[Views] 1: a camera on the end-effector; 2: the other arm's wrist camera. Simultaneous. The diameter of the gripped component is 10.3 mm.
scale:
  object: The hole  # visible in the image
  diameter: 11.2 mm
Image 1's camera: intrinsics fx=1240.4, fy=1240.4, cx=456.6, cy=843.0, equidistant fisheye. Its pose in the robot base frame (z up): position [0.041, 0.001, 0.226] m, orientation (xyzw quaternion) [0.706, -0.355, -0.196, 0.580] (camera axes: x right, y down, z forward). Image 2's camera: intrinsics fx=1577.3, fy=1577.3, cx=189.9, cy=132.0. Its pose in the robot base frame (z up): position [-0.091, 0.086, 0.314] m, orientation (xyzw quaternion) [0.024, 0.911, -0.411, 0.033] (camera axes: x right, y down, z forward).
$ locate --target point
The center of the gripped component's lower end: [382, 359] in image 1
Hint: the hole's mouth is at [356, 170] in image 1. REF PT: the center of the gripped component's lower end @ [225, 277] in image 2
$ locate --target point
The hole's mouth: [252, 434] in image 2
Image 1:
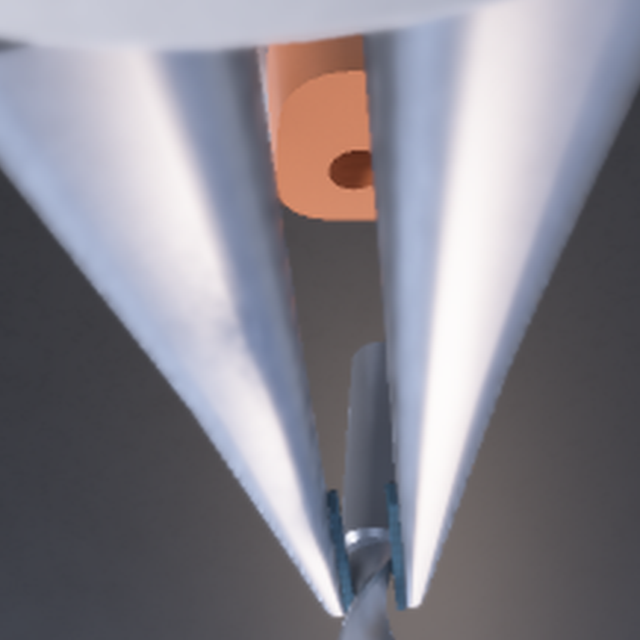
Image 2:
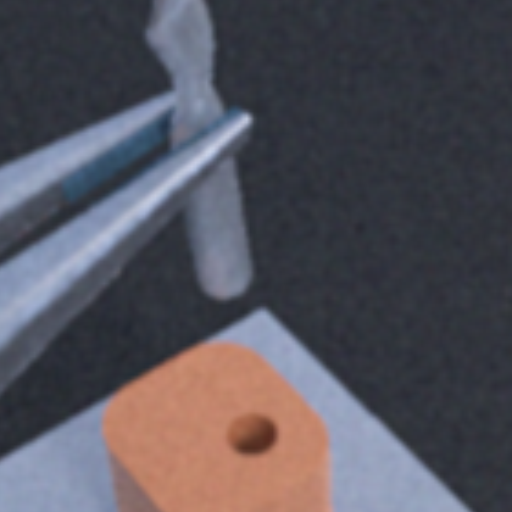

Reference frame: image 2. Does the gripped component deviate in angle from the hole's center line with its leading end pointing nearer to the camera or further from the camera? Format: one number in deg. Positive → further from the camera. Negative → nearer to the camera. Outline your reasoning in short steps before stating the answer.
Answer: If it were straight, the gripped component would be seen about 43° from end-on
It's seen about 31° from end-on
Its back end leans 43 - 31 = 12° nearer to the camera, so its leading end points further from the camera
Answer: +12
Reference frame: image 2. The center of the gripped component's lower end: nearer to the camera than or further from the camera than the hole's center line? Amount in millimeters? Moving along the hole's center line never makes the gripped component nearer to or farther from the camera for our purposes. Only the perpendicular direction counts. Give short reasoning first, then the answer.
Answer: Image 2: leading end at [225, 277], hole at [252, 434]
Image 1: leading end at [382, 359], hole at [356, 170]
Let g be the gap along the axis, d the offset away from image 2's camera, and s the offset to the right in image 2
s ≈ -2.5 mm
In image 2 it looks 29.8 mm out along the axis: 0.61 g + 0.79 d = 29.8
In image 1 it looks -0.1 mm across the axis (right is positive): 0.74 d - 0.68 s = -0.1
Solving: g = 52.0 mm, d = -2.4 mm
Answer: 2.4 mm nearer
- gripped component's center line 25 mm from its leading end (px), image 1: [377, 464]
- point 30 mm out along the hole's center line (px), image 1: [371, 279]
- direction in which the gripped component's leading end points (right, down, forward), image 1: [0.00, -0.91, 0.42]
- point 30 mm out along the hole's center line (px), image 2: [243, 341]
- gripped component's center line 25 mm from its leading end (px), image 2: [211, 205]
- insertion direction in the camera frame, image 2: [0.08, 0.75, 0.66]
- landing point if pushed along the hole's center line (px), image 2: [241, 444]
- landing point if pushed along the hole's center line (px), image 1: [354, 158]
